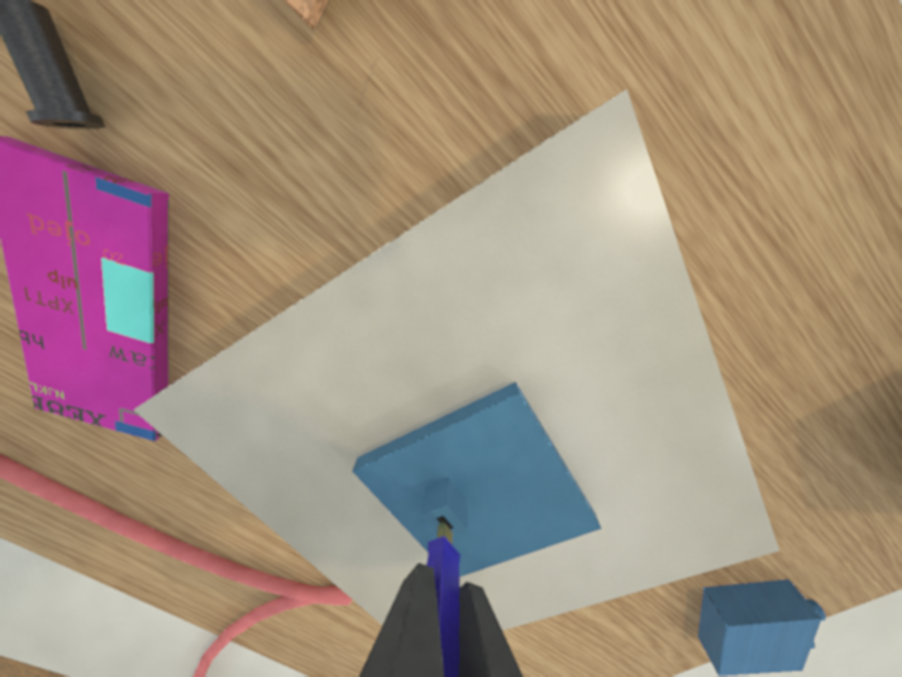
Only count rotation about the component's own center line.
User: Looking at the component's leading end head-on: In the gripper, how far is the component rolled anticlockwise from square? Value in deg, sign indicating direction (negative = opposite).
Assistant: 29
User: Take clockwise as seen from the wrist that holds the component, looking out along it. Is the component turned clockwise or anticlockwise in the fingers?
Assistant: Clockwise
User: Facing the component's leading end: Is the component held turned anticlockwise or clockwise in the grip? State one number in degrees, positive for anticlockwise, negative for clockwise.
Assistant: 29
